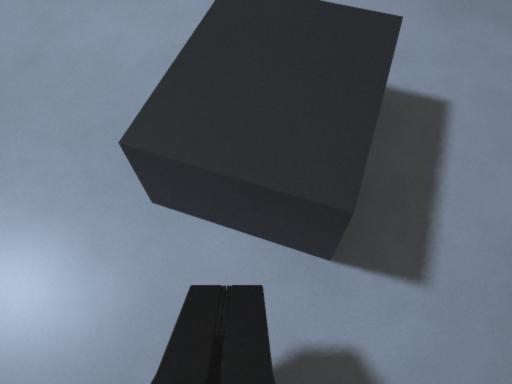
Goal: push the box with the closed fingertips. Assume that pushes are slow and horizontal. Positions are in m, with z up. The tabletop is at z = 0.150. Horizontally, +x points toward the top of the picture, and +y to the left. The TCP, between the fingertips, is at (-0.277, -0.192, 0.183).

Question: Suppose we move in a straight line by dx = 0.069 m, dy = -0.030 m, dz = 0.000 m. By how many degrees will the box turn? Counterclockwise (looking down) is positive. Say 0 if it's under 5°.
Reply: 22

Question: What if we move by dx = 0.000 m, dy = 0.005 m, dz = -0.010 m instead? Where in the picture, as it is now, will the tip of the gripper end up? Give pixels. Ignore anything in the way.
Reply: (214, 323)

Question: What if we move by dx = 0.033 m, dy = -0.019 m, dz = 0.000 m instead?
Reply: (288, 216)

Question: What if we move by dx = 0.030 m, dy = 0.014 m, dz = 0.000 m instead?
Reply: (188, 225)

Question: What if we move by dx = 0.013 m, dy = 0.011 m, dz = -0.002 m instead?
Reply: (194, 277)
